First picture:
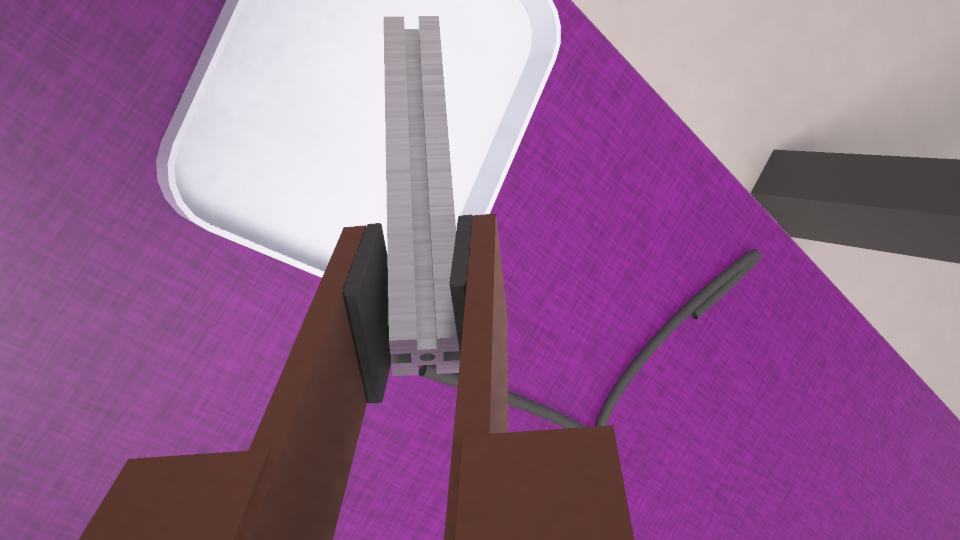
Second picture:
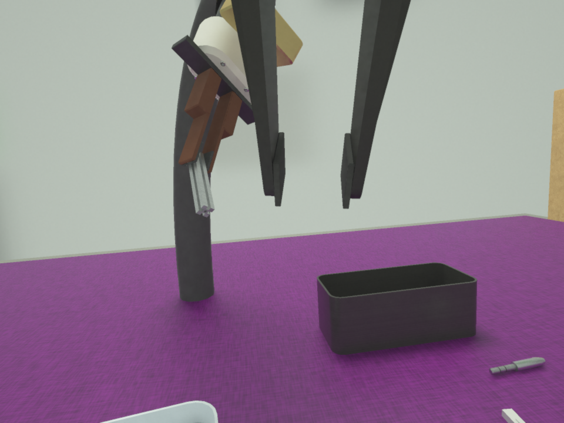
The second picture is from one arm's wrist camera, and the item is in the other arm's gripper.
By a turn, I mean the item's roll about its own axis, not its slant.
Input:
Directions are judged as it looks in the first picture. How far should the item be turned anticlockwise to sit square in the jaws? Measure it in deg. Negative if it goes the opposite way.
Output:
9

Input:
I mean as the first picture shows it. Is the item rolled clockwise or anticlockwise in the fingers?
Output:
clockwise

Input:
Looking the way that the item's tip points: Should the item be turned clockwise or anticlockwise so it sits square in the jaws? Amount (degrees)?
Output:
anticlockwise, 9°

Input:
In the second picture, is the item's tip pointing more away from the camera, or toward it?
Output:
toward
